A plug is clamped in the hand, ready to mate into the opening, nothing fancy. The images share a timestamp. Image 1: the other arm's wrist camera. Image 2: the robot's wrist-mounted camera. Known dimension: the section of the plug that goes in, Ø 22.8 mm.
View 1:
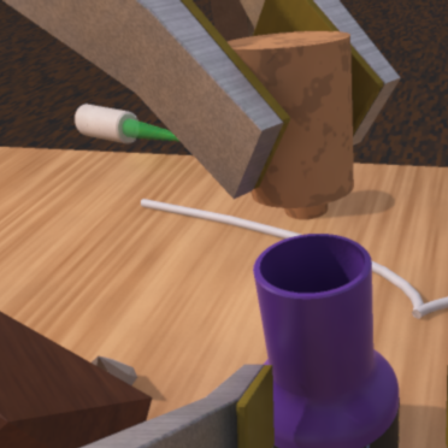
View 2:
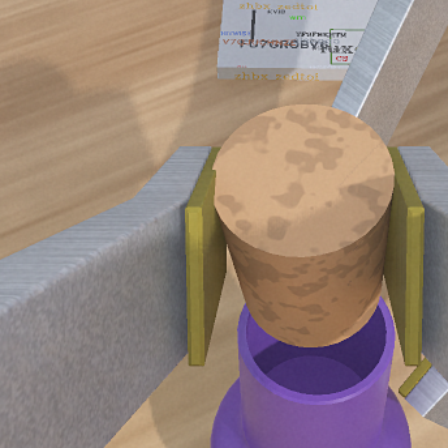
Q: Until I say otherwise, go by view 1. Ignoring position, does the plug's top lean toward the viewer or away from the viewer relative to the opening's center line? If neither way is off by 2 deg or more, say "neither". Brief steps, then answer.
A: Leading end at (303, 189)
20 mm back along its center line: (291, 89)
If it were straight, that would be at (293, 92)
The difference has a component of 4.2 px away from the viewer
At about 1.66 px/mm, that's 4.2 / 1.66 = 2.5 mm
Its top leans asin(2.5 / 20) = 7° that way, so its leading end points toward the viewer
Final answer: away
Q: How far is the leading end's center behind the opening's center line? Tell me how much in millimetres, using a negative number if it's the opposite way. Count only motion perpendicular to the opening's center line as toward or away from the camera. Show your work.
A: View 1: leading end at (303, 189), opening at (312, 262)
View 2: leading end at (312, 282), opening at (316, 329)
Let g be the gap along the axis, d the offset away from view 1's camera, and s the offset to the right in view 1
s ≈ -0.6 mm
In view 1 it looks 15.3 mm out along the axis: 0.84 g + 0.54 d = 15.3
In view 2 it looks 7.1 mm out along the axis: 0.53 g - 0.65 d + 0.54 s = 7.1
Solving: g = 16.8 mm, d = 2.3 mm
Final answer: 2.3
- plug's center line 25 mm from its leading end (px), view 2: (303, 191)
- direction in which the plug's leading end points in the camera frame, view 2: [0.05, 0.64, 0.76]
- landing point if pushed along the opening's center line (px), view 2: (309, 340)
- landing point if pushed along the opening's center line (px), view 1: (309, 257)
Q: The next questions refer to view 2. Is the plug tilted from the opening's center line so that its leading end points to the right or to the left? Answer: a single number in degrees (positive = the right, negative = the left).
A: 4
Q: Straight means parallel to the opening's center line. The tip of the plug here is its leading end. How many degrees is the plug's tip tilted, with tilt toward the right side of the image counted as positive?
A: 4°
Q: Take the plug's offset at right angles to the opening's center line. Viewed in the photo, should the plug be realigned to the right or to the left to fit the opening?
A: Right
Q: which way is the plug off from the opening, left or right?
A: left
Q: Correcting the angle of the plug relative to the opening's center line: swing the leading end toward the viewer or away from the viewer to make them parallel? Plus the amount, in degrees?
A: toward, 6 deg
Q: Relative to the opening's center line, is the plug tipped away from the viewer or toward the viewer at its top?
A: toward
